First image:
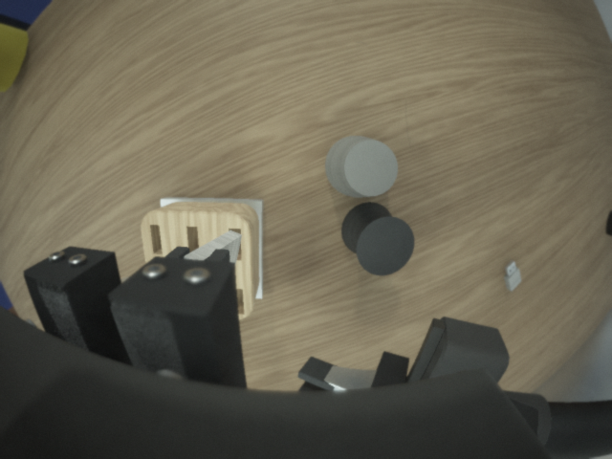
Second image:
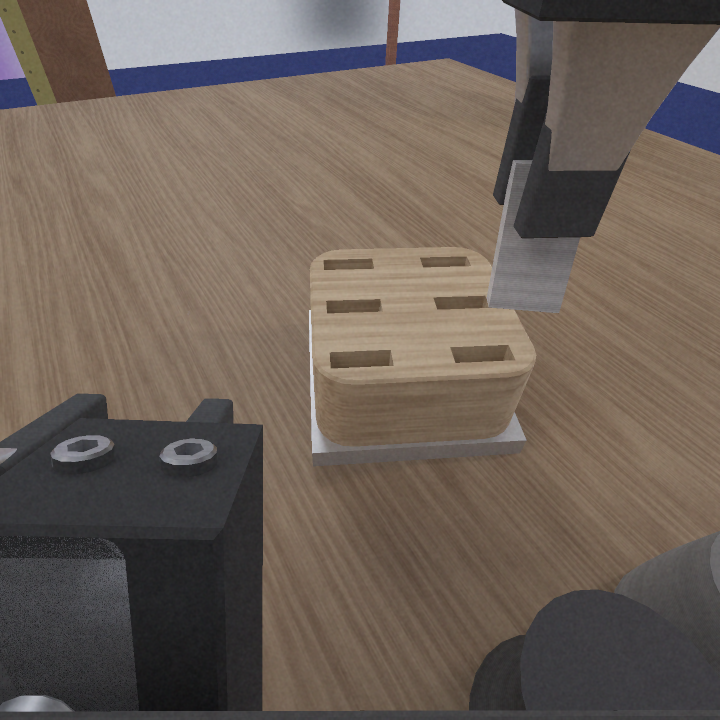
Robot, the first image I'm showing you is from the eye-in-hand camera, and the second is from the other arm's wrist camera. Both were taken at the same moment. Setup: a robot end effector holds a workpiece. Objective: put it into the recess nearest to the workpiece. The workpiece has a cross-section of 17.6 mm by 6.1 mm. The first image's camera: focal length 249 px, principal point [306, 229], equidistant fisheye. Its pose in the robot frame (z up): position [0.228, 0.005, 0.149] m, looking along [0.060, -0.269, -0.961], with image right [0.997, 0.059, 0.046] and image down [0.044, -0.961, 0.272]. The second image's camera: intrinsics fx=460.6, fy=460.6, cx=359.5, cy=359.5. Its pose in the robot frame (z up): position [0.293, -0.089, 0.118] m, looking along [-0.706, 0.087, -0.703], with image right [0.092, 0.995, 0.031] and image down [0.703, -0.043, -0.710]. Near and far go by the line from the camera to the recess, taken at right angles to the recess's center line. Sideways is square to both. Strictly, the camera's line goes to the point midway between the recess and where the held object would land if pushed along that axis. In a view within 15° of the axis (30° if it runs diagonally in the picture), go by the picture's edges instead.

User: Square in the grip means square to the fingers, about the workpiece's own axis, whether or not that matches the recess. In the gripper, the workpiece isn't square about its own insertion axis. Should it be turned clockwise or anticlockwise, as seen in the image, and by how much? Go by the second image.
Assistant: anticlockwise, 14°

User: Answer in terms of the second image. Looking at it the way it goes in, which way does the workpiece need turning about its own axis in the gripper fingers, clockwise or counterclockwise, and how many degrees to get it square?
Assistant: 14° counterclockwise

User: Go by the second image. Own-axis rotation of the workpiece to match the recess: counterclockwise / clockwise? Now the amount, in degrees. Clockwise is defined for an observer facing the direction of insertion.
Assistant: 14 deg counterclockwise

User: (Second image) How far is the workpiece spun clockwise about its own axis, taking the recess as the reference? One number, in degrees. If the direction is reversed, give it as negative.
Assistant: 14

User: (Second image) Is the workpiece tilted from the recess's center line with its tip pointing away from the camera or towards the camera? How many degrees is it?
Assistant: 12 deg towards

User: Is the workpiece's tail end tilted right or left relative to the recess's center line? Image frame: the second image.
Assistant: left

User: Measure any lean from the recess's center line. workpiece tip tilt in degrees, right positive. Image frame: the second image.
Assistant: 5

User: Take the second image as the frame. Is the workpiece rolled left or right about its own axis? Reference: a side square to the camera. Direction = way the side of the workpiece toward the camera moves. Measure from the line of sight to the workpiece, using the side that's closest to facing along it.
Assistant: right

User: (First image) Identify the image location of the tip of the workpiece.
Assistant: [232, 250]

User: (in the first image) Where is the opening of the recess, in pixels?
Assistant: [235, 244]

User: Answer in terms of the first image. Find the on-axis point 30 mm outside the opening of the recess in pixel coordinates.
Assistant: [220, 267]

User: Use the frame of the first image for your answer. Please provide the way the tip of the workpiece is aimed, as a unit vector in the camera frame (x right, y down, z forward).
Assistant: [0.17, -0.24, 0.95]

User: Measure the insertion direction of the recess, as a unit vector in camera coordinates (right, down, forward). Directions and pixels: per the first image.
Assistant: [-0.05, -0.27, 0.96]

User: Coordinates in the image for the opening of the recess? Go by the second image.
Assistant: [482, 353]

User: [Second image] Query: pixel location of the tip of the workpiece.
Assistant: [521, 305]

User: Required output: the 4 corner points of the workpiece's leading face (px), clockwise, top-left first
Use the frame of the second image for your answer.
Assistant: [486, 298], [553, 303], [559, 313], [488, 307]

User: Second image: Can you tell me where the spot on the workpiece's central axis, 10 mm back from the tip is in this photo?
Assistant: [530, 269]

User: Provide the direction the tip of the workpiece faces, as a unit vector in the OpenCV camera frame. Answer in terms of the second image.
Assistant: [-0.02, 0.85, 0.53]

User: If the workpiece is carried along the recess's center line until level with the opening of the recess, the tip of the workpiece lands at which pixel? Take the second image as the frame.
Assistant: [502, 361]

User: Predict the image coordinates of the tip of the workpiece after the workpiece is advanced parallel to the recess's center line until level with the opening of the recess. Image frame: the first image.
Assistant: [241, 236]

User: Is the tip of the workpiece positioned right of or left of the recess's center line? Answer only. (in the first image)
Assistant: right

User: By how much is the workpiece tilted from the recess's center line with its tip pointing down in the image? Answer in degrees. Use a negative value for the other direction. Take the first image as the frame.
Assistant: 2
